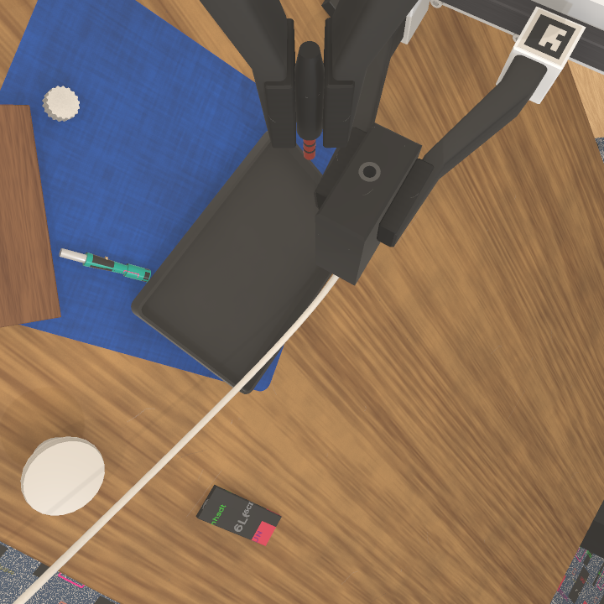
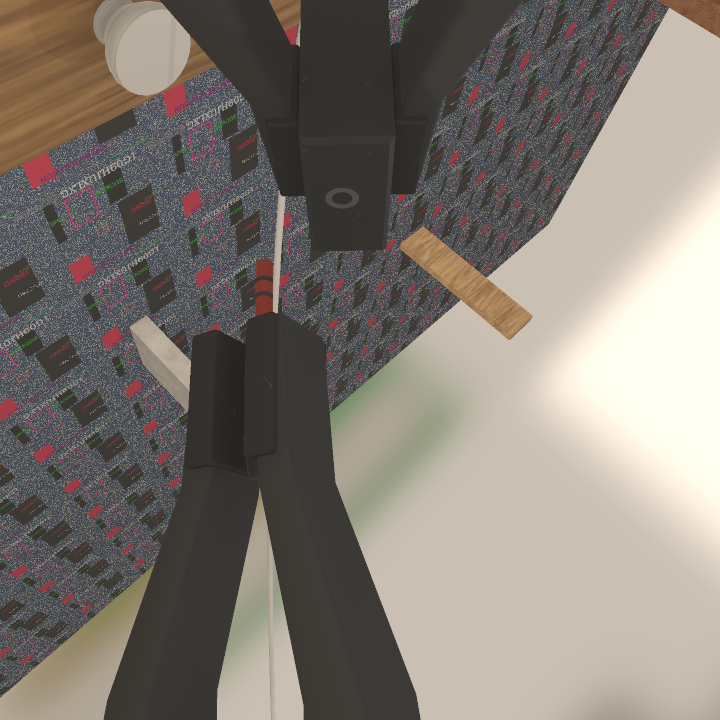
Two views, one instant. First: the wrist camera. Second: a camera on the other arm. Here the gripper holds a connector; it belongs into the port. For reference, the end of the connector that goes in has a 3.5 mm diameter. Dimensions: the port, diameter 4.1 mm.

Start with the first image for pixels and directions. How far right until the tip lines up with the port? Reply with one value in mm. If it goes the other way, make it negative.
18.4
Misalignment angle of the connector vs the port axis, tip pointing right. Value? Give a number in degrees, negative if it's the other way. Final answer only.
-1
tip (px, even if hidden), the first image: (309, 155)
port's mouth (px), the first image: (369, 171)
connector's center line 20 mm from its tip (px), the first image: (309, 116)
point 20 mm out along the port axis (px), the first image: (376, 135)
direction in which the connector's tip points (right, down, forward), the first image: [0.03, 0.25, 0.97]
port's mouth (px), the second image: (342, 198)
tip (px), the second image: (264, 261)
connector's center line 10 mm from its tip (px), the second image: (264, 305)
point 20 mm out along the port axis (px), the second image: (343, 287)
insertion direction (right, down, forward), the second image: [-0.02, -0.92, 0.38]
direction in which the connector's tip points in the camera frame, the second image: [-0.04, -0.93, 0.38]
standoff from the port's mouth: 9.1 mm
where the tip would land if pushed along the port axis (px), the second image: (266, 224)
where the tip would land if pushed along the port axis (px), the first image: (309, 170)
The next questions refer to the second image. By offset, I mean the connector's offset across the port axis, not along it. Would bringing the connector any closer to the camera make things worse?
No
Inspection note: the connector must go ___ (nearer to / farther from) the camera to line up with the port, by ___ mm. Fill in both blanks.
Nearer to, 10.0 mm
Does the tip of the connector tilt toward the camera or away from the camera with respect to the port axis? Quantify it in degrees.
0°
